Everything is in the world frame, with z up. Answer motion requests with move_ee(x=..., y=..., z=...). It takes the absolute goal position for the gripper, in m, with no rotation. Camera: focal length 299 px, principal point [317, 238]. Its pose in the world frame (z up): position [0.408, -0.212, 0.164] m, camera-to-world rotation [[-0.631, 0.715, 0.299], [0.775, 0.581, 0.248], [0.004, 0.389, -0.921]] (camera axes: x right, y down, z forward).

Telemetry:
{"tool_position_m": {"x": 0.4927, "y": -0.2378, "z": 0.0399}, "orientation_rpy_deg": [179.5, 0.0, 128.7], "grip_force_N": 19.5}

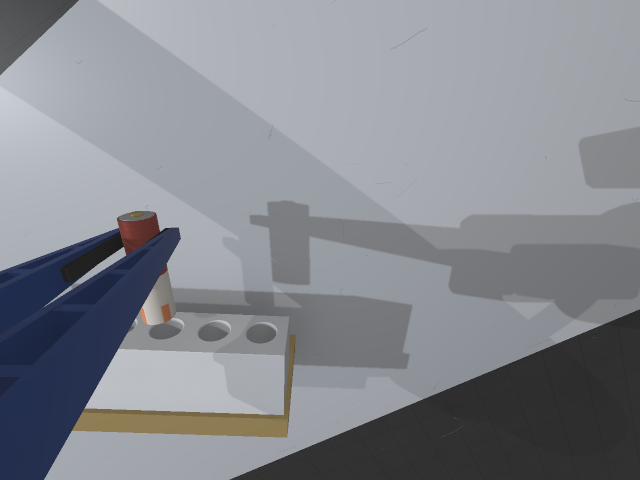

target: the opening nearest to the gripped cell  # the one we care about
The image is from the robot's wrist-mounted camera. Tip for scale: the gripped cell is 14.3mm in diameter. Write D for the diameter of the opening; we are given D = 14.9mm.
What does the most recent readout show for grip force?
19.5 N
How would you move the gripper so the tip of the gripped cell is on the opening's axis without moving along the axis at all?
move_ee(x=0.4924, y=-0.2374, z=0.0370)
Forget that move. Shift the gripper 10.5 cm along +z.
move_ee(x=0.4927, y=-0.2378, z=0.1449)
